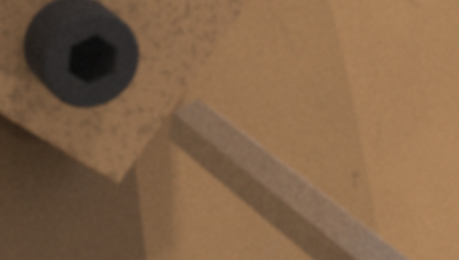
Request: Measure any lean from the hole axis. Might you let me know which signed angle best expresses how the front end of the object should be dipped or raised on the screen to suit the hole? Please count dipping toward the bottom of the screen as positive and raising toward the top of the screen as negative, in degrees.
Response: +6.3°
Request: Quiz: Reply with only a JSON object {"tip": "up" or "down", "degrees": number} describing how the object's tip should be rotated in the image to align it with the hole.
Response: {"tip": "down", "degrees": 6.3}
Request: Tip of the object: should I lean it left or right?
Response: Right.
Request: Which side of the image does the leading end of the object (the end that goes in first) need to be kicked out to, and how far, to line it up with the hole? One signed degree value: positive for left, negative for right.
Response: -7.6°
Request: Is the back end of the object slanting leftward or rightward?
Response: It slants rightward.
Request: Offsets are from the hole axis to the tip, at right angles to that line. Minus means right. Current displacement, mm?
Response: -2.5 mm
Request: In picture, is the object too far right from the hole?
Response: Yes
